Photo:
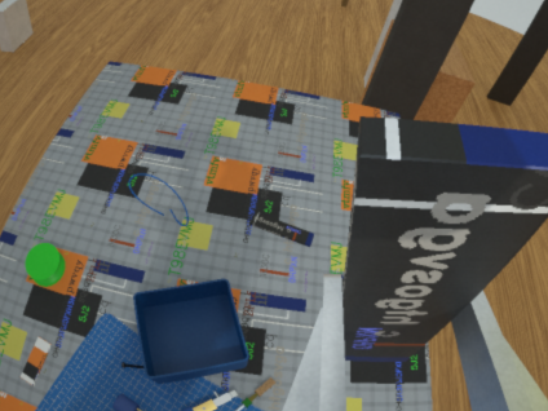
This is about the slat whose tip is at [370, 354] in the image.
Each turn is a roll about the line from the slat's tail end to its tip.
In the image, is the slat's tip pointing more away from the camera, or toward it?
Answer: Away
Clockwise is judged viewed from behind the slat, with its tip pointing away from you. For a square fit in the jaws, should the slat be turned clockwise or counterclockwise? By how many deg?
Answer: 4 deg counterclockwise
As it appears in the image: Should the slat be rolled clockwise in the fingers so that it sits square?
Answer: No
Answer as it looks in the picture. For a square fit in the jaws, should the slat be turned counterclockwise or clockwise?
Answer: Counterclockwise
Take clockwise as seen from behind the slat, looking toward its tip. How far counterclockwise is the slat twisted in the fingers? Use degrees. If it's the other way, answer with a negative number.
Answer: -4
